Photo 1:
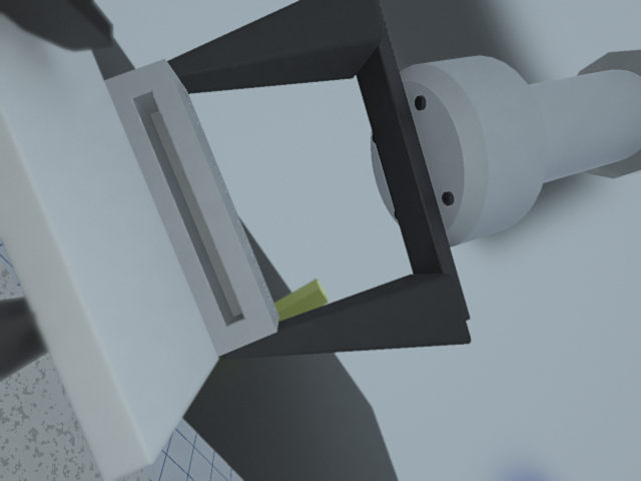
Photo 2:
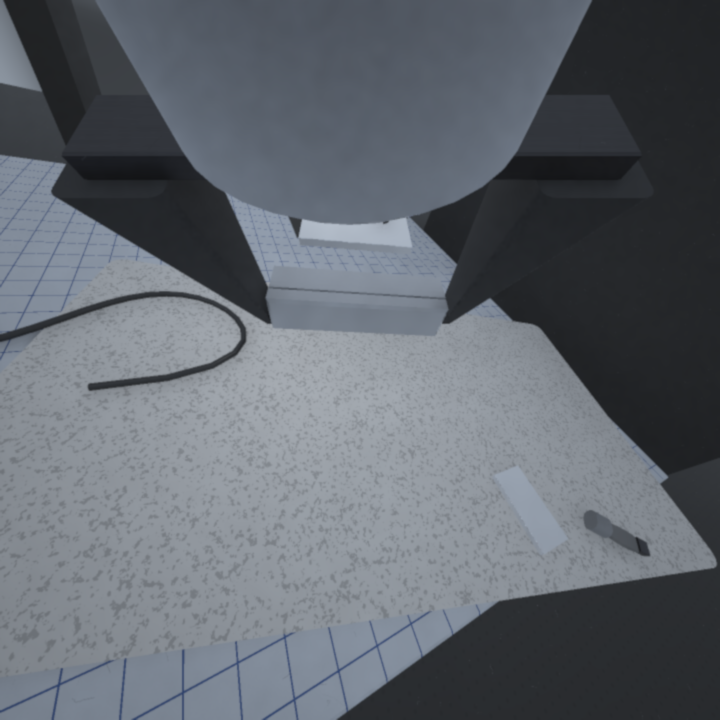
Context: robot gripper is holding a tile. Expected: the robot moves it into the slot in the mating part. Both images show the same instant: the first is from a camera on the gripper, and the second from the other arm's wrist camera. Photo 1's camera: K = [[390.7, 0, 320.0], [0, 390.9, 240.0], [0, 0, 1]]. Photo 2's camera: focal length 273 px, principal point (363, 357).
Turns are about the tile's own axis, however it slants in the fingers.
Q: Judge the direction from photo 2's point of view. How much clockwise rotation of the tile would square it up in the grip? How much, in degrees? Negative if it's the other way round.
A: -22
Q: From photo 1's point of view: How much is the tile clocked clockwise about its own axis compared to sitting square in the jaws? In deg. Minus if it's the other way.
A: -22
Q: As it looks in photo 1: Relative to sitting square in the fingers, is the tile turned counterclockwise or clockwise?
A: Counterclockwise
